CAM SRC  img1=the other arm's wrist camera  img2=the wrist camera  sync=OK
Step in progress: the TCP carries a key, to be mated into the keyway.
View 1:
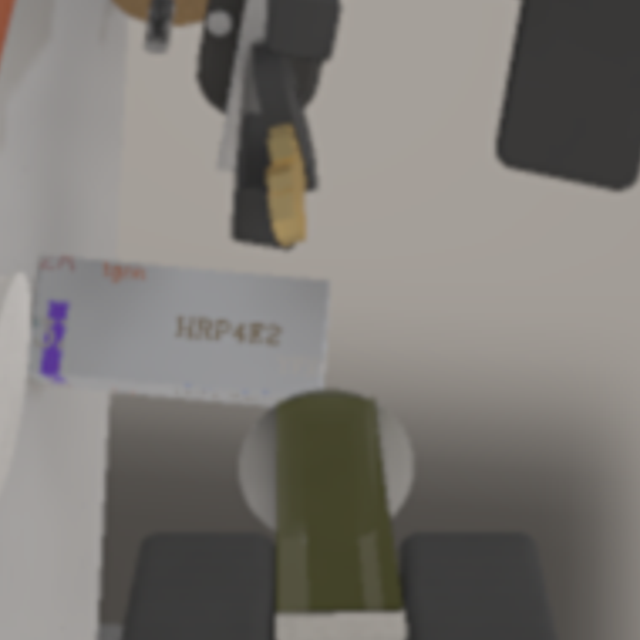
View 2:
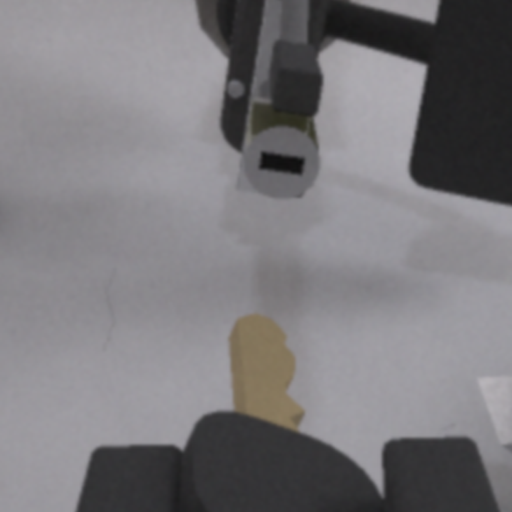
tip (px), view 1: x=287, y=228
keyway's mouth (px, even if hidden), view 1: x=326, y=468
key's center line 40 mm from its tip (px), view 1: x=285, y=98
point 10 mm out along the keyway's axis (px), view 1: x=321, y=401
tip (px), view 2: x=259, y=325
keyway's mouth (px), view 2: x=281, y=163
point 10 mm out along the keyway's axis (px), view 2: x=283, y=183
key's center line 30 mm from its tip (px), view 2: x=280, y=482
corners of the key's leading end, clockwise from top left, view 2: x=255, y=313, x=272, y=319, x=263, y=338, x=246, y=332
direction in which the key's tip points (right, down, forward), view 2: [-0.04, -0.26, 0.96]
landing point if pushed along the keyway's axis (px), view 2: x=259, y=173
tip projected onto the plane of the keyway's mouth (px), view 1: x=293, y=510
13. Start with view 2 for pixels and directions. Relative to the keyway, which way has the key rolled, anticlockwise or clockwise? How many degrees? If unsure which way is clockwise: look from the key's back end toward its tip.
clockwise, 14 deg
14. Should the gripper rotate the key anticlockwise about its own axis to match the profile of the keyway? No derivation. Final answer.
yes
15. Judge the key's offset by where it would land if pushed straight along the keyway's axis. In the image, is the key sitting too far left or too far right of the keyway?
Left
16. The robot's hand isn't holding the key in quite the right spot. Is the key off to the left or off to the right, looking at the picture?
It's off to the left.
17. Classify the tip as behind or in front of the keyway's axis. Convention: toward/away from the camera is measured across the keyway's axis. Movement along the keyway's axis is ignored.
behind
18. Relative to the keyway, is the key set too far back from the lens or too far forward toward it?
Too far back from the lens, 2 mm.
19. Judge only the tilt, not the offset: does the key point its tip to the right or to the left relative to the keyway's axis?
left
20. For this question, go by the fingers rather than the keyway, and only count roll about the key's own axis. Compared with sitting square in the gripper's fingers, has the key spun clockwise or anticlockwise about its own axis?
clockwise
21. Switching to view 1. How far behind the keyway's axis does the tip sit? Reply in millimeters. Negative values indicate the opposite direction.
+3
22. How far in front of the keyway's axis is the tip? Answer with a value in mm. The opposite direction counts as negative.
-3
